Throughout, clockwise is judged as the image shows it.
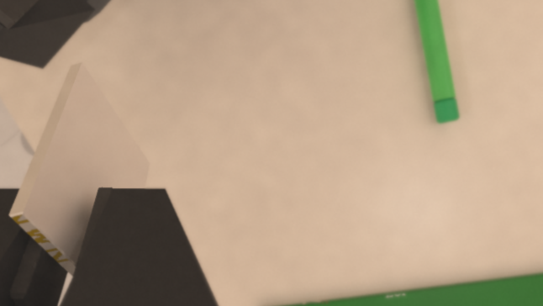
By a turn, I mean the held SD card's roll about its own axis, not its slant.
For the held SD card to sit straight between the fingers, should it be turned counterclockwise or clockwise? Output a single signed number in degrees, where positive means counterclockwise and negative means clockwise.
-18
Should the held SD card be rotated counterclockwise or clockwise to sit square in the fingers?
clockwise
